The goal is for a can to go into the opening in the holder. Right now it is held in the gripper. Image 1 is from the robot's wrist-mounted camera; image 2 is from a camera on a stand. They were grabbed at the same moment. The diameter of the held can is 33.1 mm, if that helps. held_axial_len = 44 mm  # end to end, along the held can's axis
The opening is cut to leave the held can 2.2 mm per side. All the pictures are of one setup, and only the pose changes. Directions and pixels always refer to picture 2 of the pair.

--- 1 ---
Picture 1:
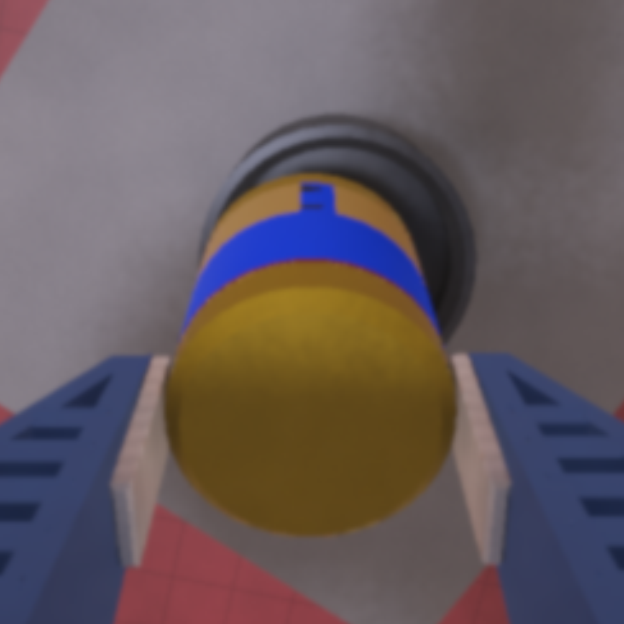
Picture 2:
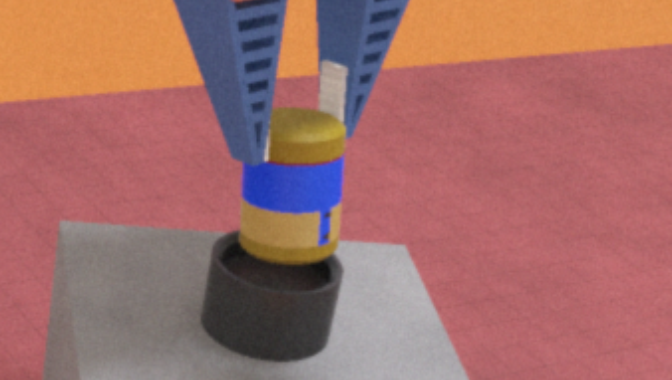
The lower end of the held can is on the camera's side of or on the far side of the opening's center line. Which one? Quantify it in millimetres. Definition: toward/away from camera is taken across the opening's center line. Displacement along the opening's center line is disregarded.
far side, 3 mm
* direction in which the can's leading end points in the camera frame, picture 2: [-0.04, 0.88, 0.48]
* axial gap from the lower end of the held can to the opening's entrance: 4 mm

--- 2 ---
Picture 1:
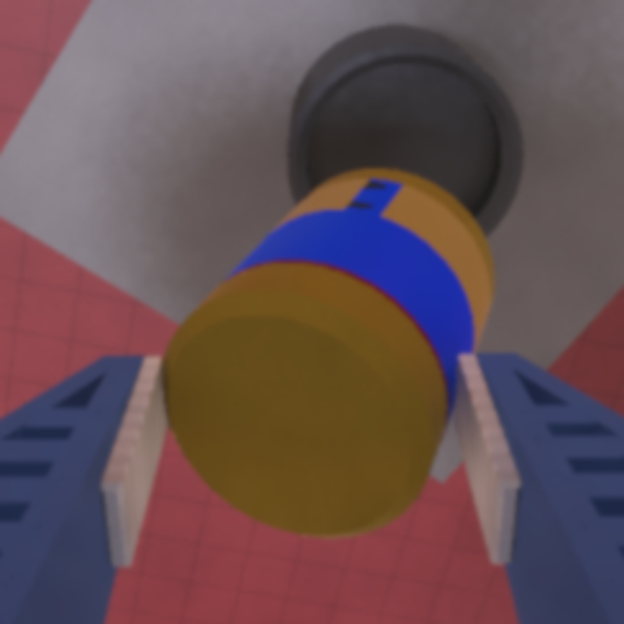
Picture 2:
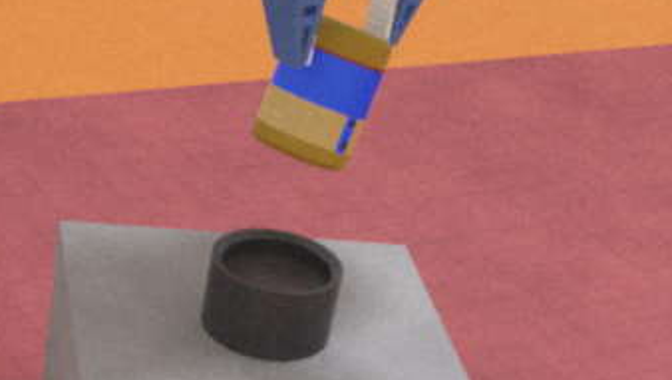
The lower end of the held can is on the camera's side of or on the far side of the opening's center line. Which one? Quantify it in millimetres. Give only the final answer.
far side, 8 mm
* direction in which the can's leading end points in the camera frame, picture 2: [-0.36, 0.89, 0.28]
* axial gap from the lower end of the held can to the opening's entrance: 35 mm

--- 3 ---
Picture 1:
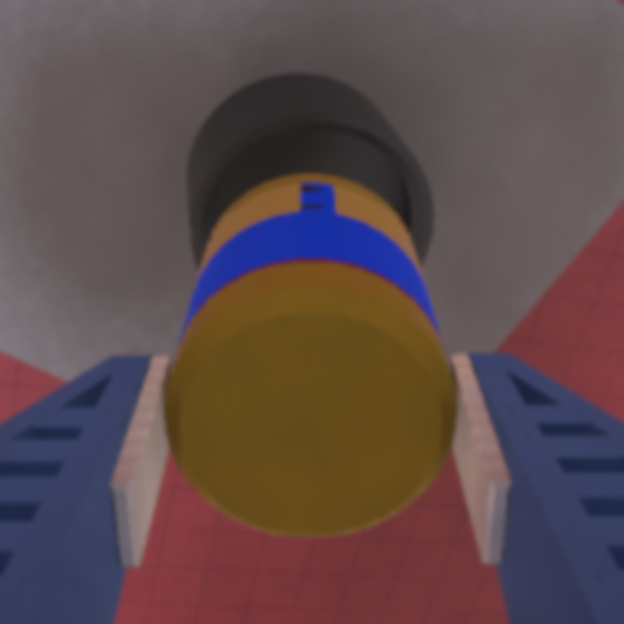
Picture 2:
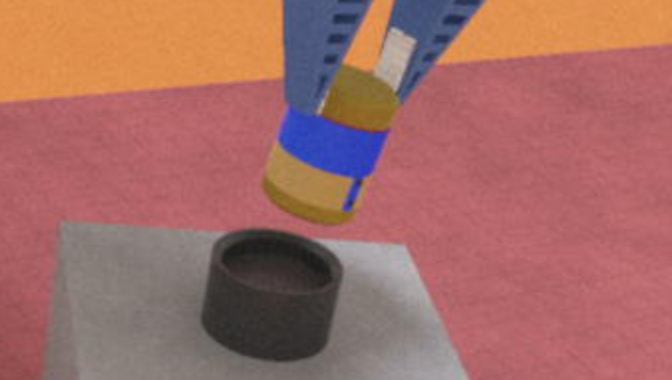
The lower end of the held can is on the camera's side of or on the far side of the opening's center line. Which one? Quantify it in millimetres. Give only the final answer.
far side, 1 mm
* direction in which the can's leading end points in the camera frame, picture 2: [-0.31, 0.81, 0.50]
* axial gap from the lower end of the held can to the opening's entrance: 22 mm

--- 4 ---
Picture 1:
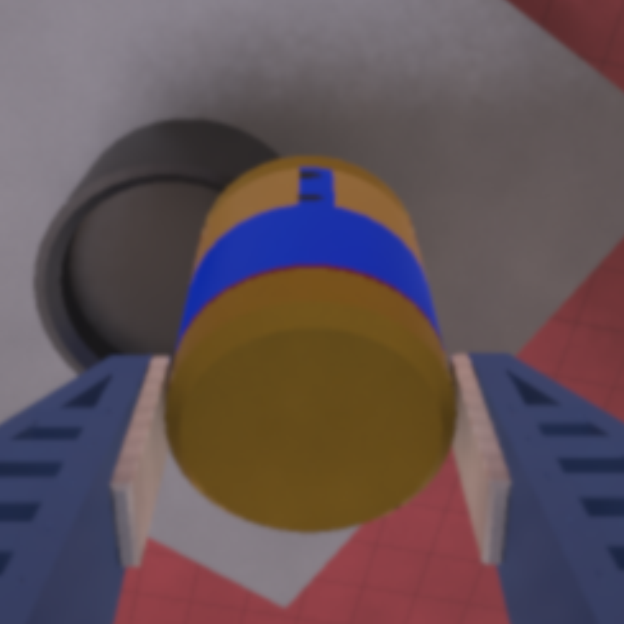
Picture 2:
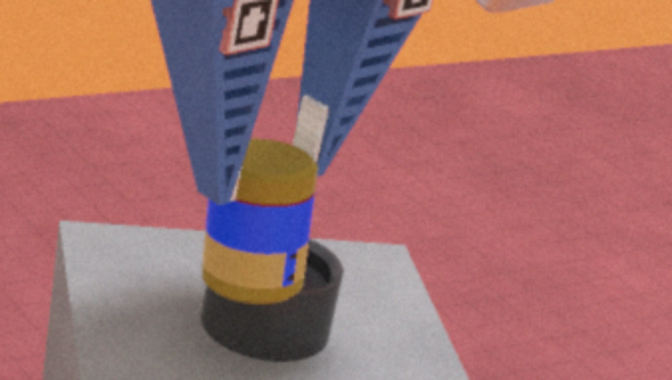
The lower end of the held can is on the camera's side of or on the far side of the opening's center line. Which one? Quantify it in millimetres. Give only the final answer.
camera's side, 22 mm
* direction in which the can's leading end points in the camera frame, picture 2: [-0.10, 0.85, 0.52]
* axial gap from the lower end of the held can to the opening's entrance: 1 mm
